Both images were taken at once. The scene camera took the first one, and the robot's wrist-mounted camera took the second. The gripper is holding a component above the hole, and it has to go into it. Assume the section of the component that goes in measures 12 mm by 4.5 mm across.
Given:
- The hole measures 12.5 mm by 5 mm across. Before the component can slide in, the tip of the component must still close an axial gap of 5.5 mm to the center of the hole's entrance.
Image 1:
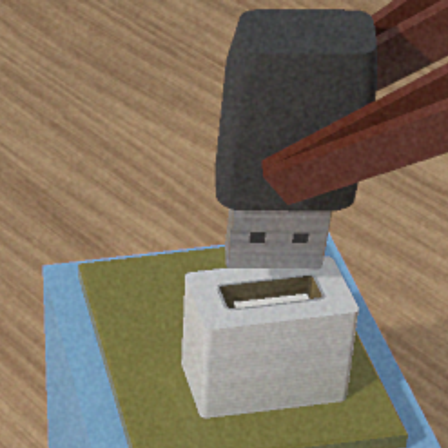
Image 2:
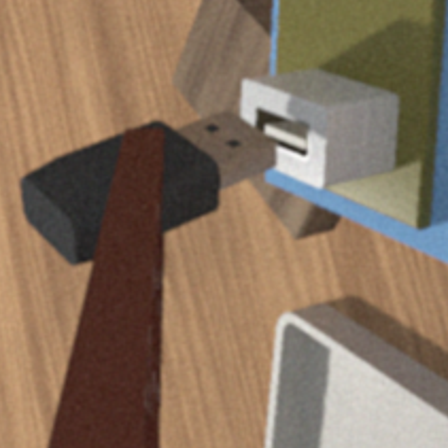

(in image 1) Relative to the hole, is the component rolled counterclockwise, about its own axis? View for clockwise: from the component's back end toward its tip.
No

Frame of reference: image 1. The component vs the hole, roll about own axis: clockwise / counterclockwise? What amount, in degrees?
Clockwise, 11 degrees

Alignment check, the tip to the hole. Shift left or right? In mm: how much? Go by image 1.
Right, 0.1 mm

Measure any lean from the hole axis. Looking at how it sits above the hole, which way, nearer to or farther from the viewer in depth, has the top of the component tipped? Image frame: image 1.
Toward the viewer

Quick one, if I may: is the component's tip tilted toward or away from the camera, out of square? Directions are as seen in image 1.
Away
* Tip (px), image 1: (272, 257)
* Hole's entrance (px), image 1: (270, 292)
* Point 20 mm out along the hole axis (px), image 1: (282, 158)
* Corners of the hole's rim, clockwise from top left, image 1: (218, 286), (312, 275), (323, 297), (227, 309)
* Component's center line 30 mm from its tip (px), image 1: (301, 69)
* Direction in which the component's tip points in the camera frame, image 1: [0.04, 0.61, 0.79]
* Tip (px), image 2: (252, 136)
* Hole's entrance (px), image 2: (281, 131)
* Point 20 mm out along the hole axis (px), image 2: (174, 152)
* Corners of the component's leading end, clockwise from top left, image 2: (228, 107), (278, 140), (278, 167), (228, 132)
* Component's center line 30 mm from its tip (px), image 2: (81, 206)
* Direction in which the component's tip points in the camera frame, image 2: [0.80, -0.25, 0.55]
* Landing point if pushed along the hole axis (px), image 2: (280, 131)
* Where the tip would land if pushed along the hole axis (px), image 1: (269, 291)

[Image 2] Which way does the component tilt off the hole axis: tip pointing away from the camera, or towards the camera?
Towards

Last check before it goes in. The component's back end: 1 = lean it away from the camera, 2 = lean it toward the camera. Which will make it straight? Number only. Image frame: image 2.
2
